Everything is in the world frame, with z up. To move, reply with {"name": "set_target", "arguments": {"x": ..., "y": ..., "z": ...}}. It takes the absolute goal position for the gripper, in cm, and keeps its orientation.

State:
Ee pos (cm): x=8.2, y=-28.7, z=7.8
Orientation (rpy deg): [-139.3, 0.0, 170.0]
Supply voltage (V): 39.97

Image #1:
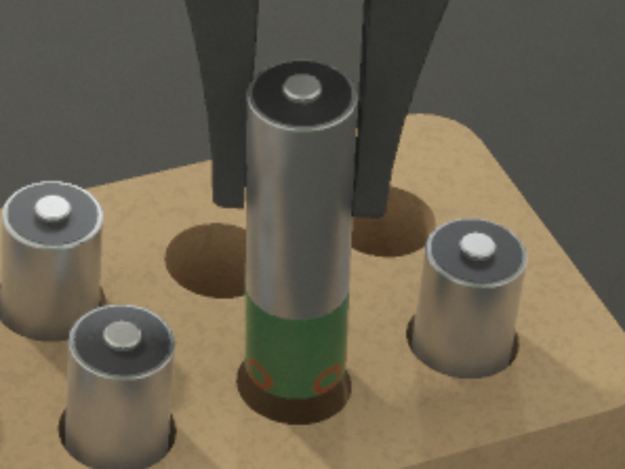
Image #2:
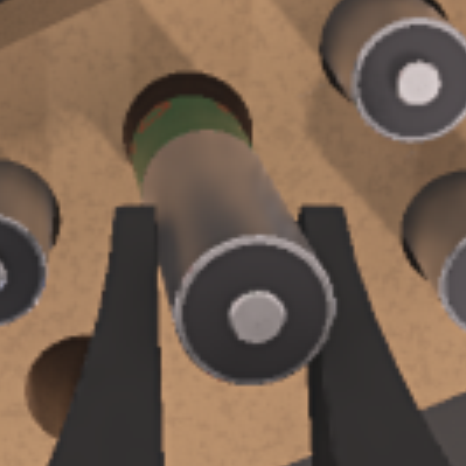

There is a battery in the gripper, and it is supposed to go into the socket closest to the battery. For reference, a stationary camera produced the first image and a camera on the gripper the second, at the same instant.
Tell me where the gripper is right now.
x=8.2, y=-28.7, z=7.8
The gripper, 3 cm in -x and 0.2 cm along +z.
{"name": "set_target", "arguments": {"x": 5.2, "y": -28.7, "z": 8.0}}
